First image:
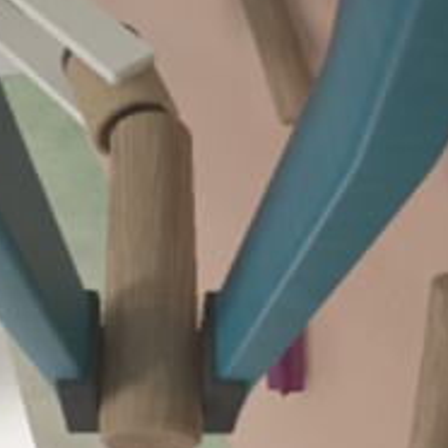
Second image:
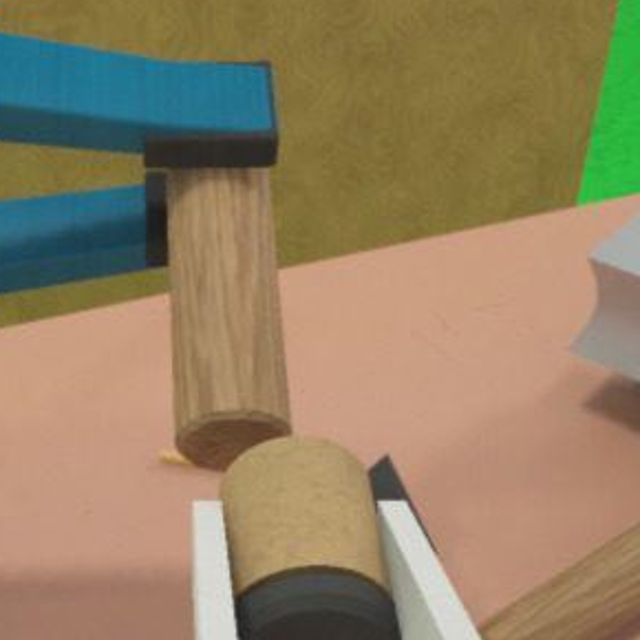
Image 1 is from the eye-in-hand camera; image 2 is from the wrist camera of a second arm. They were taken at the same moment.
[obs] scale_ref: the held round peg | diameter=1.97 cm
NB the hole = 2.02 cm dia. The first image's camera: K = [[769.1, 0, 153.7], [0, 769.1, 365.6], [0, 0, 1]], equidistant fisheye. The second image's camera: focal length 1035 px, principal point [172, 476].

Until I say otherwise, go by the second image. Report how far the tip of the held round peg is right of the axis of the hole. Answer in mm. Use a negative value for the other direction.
-9

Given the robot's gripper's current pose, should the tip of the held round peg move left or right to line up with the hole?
Right

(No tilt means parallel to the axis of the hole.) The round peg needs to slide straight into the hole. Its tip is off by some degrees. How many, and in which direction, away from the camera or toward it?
19 degrees, away from the camera.

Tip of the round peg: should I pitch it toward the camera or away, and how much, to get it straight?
Toward, 19°
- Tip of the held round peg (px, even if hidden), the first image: [151, 137]
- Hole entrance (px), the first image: [136, 129]
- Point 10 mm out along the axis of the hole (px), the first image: [149, 157]
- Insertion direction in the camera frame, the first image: [-0.33, -0.86, 0.39]
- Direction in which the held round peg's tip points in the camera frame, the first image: [0.00, -0.90, 0.44]
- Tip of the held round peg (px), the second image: [234, 446]
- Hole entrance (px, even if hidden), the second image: [293, 491]
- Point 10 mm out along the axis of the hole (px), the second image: [288, 450]
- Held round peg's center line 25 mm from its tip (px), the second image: [226, 325]
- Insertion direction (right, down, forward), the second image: [0.00, 0.67, -0.74]
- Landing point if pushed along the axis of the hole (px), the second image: [237, 492]
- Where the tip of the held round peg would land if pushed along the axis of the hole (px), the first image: [137, 106]

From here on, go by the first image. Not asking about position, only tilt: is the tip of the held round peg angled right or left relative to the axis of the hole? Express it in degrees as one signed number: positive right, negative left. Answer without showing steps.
18
